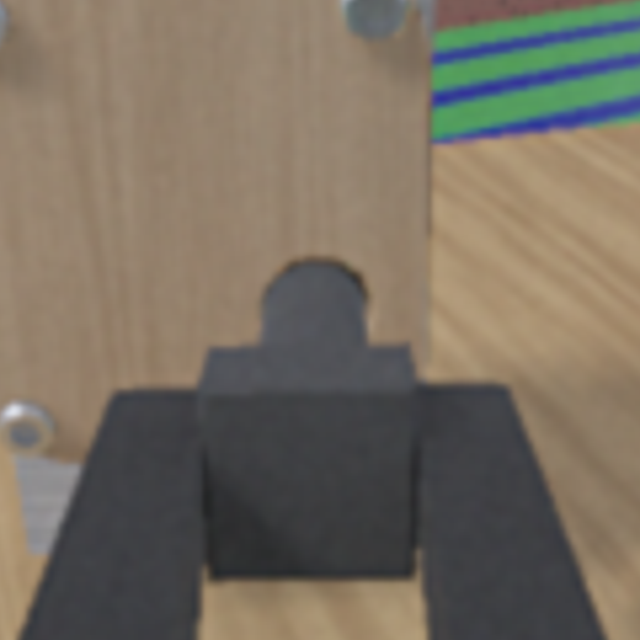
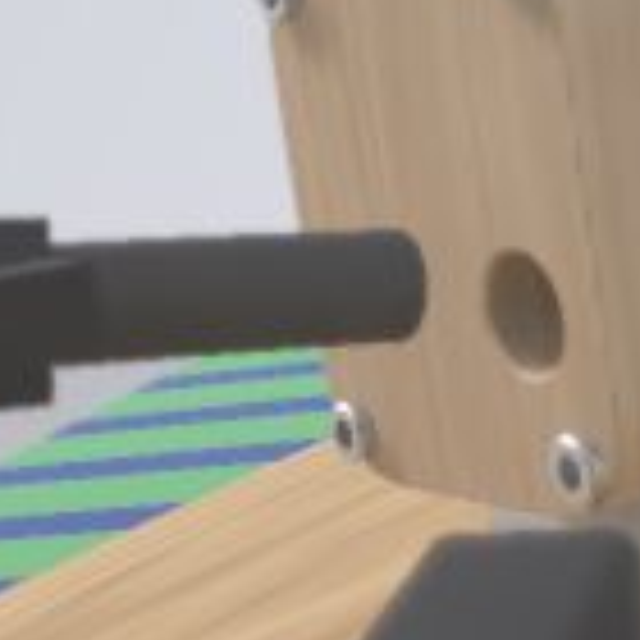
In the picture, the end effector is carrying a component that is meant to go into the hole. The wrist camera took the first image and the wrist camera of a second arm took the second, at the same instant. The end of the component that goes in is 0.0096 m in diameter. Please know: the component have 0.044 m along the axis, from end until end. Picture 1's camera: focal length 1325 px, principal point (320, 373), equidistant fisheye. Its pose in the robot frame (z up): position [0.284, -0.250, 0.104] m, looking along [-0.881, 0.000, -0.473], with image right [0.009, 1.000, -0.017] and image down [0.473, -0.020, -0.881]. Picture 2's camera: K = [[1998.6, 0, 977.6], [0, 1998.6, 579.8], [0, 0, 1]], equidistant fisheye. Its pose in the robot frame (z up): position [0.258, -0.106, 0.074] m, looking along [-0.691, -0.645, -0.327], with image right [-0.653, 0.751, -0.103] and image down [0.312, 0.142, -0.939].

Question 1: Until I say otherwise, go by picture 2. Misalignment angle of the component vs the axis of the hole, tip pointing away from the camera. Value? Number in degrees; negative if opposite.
1.5
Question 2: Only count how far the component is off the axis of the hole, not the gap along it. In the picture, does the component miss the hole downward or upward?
It misses upward in the picture.
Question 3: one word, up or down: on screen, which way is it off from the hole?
up
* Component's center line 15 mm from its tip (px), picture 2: (240, 293)
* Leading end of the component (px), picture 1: (314, 312)
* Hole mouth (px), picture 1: (317, 309)
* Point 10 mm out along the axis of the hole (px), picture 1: (318, 353)
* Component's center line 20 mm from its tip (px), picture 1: (312, 375)
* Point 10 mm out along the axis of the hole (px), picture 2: (429, 342)
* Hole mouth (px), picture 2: (521, 315)
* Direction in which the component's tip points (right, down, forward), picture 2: [0.67, -0.13, 0.73]
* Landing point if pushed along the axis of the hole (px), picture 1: (314, 261)
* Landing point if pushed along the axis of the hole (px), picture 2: (510, 254)
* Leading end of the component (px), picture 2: (397, 285)
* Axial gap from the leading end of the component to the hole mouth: 12.0 mm
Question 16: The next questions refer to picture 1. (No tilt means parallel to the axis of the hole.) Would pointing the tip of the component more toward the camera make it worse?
No
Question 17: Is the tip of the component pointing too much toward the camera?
No
